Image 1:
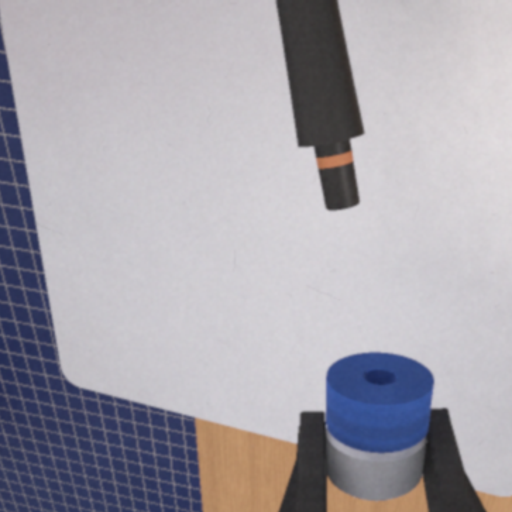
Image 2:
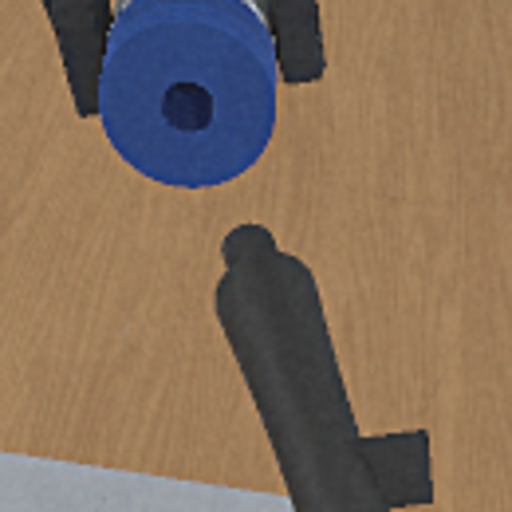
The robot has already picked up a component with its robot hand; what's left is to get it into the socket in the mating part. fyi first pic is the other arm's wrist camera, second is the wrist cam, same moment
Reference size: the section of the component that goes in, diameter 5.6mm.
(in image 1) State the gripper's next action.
Swing the component's rear end 12 degrees right, pivoting on its tip. Shift the component 8 mm right. Then guide it straight in.
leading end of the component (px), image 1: (343, 206)
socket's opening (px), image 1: (380, 376)
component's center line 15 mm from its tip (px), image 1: (323, 97)
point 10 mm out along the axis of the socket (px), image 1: (383, 327)
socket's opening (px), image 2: (187, 108)
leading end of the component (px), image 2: (247, 246)
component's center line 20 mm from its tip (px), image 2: (287, 359)
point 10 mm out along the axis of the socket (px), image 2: (182, 151)
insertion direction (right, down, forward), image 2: [-0.03, -0.72, 0.70]
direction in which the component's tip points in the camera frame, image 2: [-0.23, -0.69, 0.68]
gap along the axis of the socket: 30 mm
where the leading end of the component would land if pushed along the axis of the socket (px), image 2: (253, 104)
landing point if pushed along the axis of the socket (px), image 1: (339, 374)
